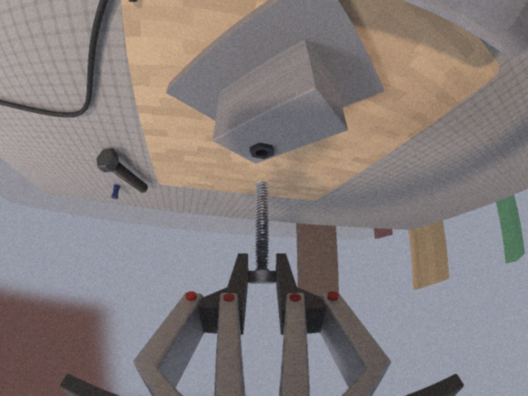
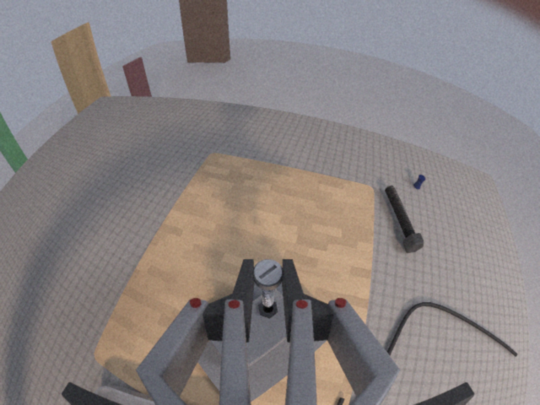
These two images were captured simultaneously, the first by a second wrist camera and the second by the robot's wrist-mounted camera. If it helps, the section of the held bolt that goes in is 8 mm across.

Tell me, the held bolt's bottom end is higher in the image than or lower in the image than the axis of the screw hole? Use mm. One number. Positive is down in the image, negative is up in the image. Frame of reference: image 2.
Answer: 0
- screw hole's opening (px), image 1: (262, 153)
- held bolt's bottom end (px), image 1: (262, 183)
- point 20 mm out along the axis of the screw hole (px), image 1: (261, 182)
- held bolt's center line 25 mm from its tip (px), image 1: (262, 225)
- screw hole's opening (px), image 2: (268, 308)
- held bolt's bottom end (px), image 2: (268, 301)
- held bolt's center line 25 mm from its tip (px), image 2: (268, 291)
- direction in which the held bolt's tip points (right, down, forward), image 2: [0.00, 0.64, 0.77]
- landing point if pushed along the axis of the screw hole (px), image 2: (267, 308)
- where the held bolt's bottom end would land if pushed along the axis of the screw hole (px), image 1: (262, 153)
